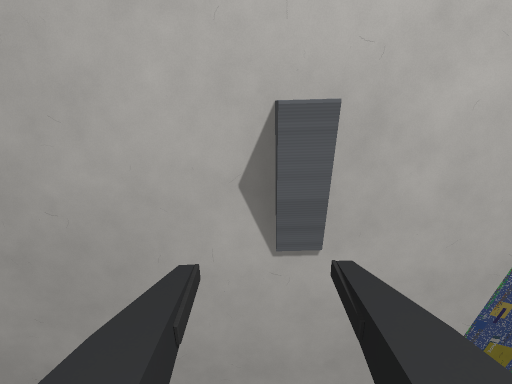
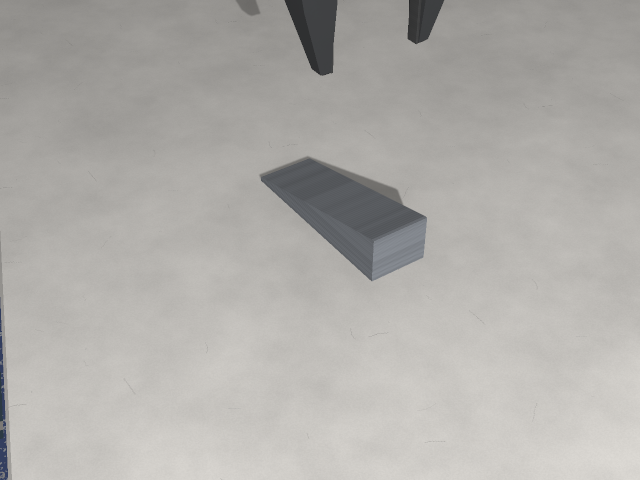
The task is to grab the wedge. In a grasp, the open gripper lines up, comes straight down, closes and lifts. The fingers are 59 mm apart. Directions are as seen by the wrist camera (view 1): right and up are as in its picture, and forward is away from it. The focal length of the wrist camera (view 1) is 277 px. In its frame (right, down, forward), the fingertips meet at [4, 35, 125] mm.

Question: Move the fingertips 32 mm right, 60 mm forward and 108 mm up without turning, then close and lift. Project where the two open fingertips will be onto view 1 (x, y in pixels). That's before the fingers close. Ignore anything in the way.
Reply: [265, 84] and [353, 82]

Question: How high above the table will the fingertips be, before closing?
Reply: 4 mm

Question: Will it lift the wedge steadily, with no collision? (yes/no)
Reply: no

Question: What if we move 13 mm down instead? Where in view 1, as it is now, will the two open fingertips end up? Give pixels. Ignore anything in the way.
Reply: [200, 300] and [330, 297]

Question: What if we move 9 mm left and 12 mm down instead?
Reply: [179, 297] and [310, 293]

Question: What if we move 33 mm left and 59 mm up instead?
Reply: [126, 139] and [256, 136]

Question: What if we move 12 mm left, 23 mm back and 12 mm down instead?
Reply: [154, 322] and [314, 318]

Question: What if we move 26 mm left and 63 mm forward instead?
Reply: [180, 244] and [266, 242]

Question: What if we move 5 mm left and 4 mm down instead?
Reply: [188, 280] and [318, 276]

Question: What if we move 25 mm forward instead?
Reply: [209, 258] and [318, 255]
